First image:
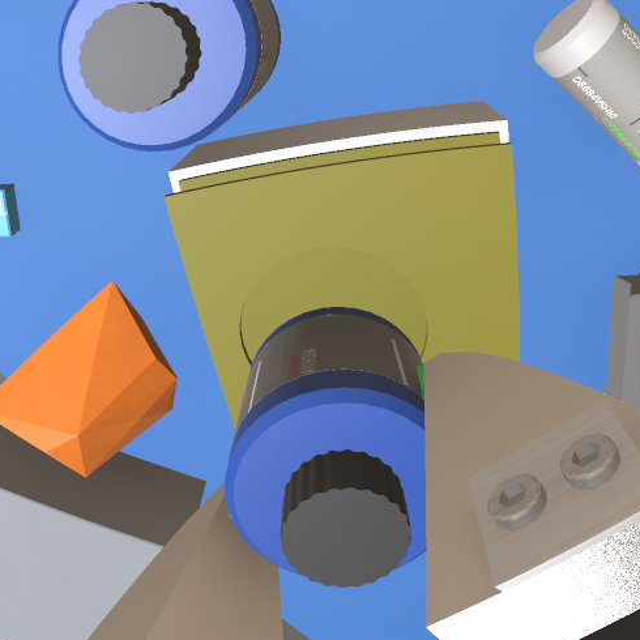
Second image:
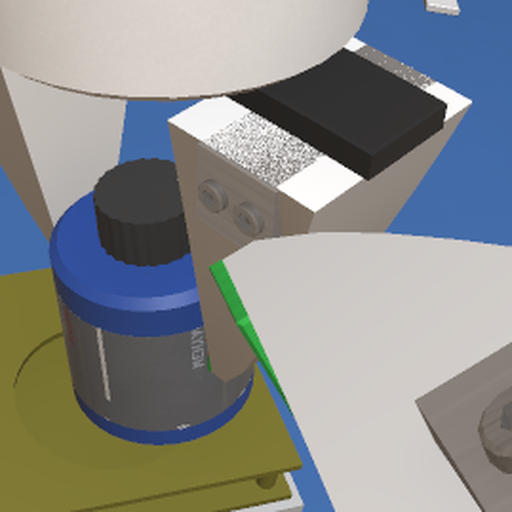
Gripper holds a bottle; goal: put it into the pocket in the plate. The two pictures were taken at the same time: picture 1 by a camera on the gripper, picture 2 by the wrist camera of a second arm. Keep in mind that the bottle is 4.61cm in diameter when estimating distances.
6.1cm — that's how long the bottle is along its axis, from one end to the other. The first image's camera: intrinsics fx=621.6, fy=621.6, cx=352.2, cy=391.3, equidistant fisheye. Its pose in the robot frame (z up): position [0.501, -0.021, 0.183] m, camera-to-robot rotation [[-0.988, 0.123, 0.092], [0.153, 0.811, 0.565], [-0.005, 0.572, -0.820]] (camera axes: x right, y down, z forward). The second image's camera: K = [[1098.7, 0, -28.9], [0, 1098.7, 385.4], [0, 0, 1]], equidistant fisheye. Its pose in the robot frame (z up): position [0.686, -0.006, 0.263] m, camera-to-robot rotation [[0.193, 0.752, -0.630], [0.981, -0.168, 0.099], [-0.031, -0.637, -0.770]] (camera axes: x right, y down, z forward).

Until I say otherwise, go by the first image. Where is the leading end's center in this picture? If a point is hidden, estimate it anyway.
[337, 388]

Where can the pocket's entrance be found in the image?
[333, 334]

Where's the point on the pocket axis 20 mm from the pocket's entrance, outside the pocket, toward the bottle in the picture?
[330, 378]

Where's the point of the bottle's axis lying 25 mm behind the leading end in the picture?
[339, 437]

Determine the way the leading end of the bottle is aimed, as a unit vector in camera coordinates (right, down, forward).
[-0.05, -0.44, 0.90]

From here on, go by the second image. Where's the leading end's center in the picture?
[163, 378]

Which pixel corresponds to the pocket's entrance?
[107, 392]

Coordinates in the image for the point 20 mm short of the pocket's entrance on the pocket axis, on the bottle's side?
[112, 340]

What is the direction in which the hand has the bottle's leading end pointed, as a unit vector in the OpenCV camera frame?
[0.18, 0.66, 0.73]

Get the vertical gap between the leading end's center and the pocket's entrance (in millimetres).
3.5

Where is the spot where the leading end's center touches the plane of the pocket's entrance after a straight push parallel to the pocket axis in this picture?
[161, 387]

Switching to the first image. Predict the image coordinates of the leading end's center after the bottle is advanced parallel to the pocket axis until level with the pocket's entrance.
[337, 381]

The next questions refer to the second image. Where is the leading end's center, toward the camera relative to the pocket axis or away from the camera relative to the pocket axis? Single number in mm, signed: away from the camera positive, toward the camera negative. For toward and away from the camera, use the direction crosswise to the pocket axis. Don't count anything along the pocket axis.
+4.2

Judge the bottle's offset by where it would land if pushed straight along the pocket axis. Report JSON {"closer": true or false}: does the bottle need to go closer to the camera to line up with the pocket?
{"closer": true}

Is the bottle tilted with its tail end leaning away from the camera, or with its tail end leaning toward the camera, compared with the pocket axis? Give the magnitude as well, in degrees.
1° away

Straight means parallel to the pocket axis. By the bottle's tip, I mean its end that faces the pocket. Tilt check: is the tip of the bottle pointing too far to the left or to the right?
right

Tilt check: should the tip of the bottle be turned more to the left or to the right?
left

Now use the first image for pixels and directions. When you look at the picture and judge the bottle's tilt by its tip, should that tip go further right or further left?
The tip should go further right.

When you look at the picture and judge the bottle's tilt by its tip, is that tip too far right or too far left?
The tip is too far left.

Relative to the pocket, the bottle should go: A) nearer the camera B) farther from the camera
A
